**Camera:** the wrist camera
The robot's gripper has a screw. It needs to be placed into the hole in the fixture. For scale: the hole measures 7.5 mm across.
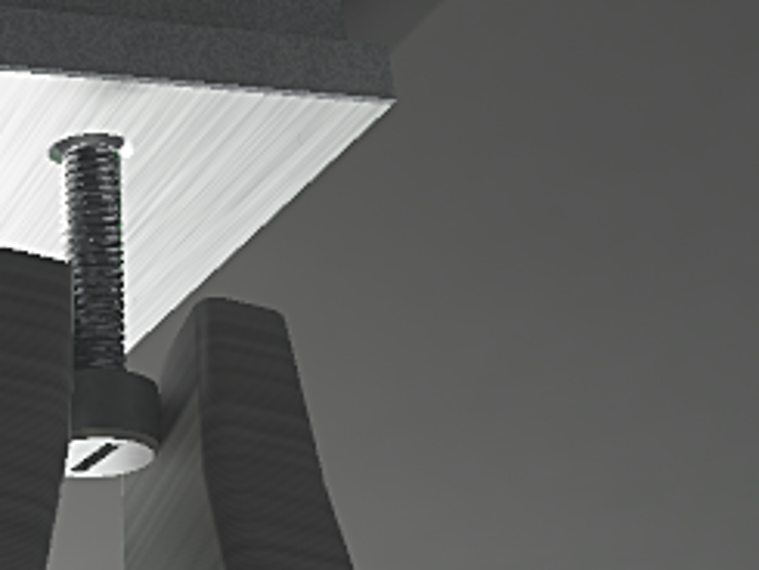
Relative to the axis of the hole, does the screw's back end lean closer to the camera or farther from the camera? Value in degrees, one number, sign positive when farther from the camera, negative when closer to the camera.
-4
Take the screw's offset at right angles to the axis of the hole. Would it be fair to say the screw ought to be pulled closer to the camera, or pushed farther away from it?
pushed
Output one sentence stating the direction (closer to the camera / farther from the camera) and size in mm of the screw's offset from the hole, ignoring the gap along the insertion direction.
The screw is 10 mm closer to the camera.
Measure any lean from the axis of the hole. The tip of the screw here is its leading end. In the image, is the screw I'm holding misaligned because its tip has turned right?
Yes
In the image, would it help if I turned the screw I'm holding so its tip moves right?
No
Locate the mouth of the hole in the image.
[90, 150]
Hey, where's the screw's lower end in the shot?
[91, 156]
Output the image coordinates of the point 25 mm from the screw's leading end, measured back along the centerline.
[94, 424]
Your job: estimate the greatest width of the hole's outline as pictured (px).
71 px
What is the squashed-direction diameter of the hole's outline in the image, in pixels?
28 px
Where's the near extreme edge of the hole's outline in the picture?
[90, 136]
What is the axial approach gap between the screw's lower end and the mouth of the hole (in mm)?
4 mm
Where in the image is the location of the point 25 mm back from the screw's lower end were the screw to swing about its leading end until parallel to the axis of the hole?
[103, 430]
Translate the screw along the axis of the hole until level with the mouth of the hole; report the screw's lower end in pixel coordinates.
[89, 113]
